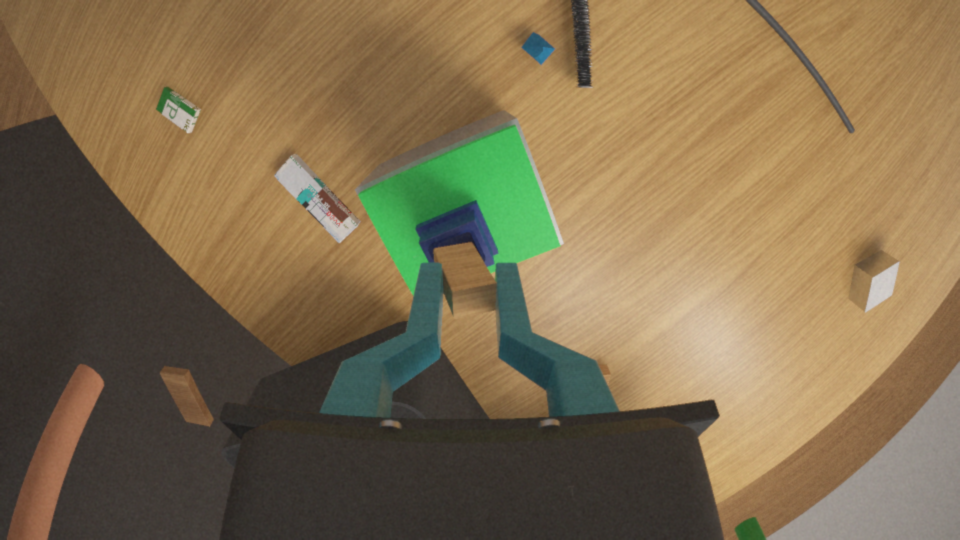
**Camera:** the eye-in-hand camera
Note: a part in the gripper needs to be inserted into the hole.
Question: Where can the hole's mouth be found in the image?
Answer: (457, 254)

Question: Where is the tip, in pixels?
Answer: (453, 258)

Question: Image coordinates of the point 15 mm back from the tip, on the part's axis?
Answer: (464, 280)

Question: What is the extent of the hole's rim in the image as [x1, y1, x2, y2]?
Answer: [431, 232, 482, 274]

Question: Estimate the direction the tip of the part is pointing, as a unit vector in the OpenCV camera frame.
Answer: [-0.31, -0.54, 0.78]

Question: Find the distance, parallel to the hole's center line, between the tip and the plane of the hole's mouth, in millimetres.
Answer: 3 mm

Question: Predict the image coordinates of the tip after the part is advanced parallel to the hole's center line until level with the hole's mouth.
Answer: (453, 255)

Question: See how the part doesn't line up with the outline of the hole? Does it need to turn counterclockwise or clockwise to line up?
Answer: counterclockwise

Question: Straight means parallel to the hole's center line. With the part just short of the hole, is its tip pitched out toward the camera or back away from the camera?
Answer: Out toward the camera

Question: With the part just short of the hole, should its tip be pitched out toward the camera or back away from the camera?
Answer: Back away from the camera

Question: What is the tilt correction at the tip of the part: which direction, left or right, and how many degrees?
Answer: Right, 17°

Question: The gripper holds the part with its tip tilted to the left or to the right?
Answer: The tip is tilted to the left.

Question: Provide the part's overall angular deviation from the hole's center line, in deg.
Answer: 18
